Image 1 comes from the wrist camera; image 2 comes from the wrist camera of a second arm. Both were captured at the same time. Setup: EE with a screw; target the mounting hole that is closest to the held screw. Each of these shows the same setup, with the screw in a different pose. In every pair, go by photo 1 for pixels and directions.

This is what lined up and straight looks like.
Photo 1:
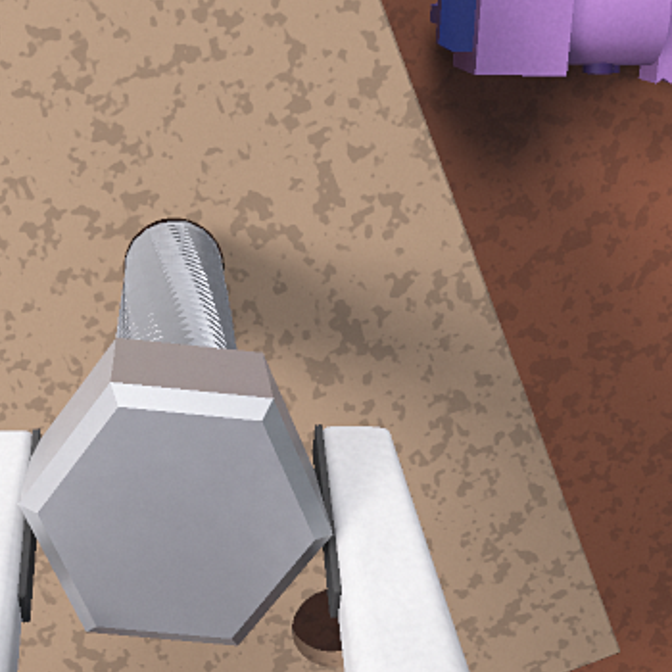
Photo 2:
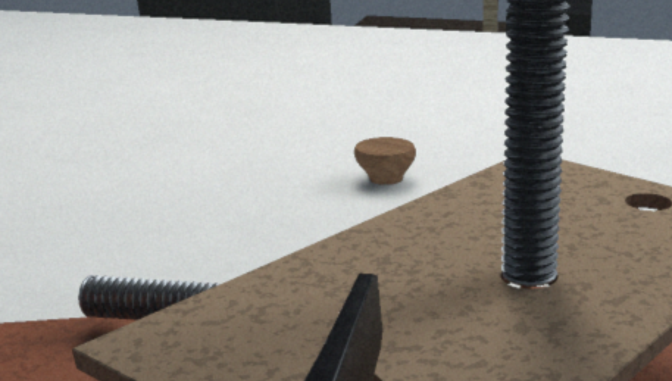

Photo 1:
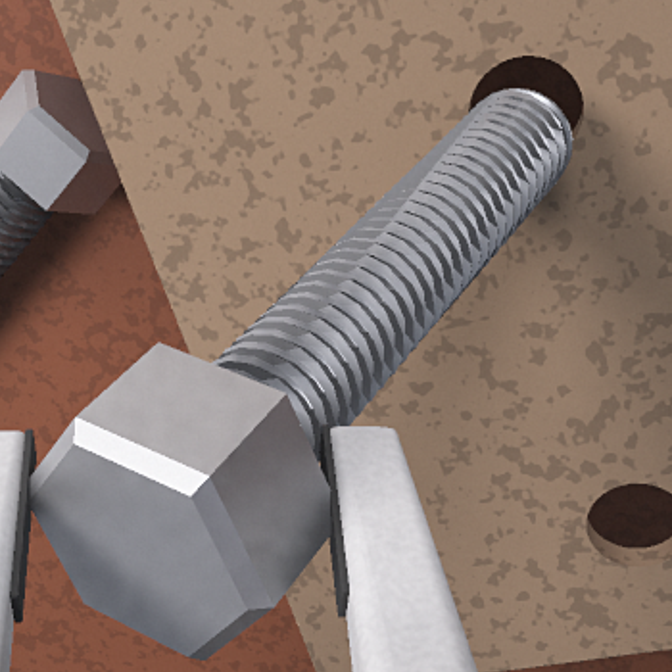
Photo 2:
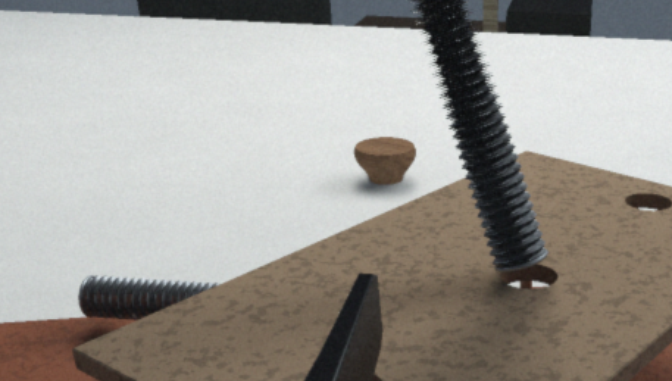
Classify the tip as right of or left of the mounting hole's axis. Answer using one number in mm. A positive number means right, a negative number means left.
0
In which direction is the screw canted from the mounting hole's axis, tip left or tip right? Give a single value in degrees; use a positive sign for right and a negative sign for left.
18.3
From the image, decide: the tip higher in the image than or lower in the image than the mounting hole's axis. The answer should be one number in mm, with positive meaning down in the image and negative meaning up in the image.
3
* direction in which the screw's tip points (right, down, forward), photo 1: [0.54, -0.54, 0.65]

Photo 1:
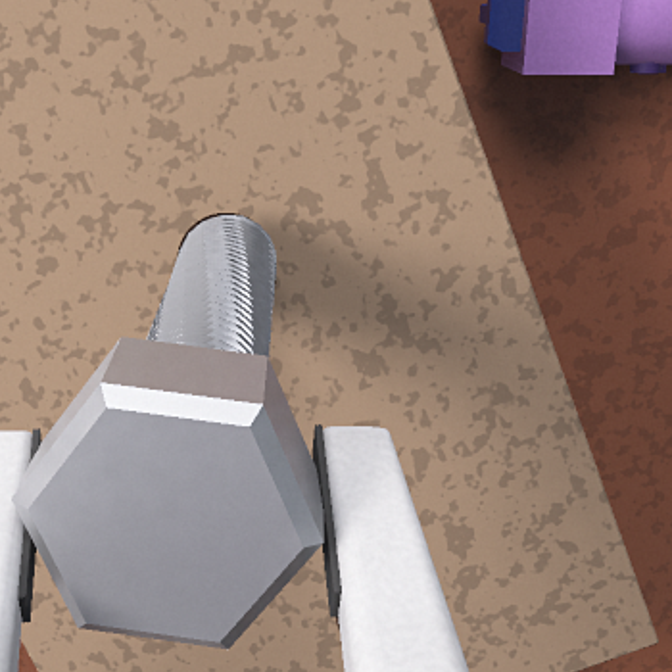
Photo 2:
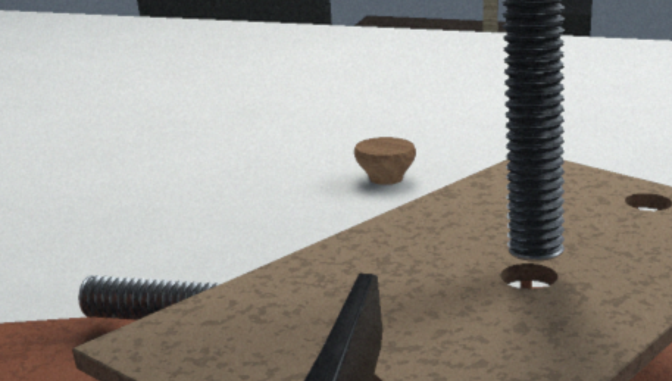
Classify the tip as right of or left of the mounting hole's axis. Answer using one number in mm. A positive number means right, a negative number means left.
0
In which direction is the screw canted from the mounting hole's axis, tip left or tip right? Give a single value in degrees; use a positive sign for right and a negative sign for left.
3.7
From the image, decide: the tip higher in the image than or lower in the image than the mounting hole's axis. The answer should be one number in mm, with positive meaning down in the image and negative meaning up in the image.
-2
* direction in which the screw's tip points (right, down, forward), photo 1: [0.08, -0.35, 0.93]
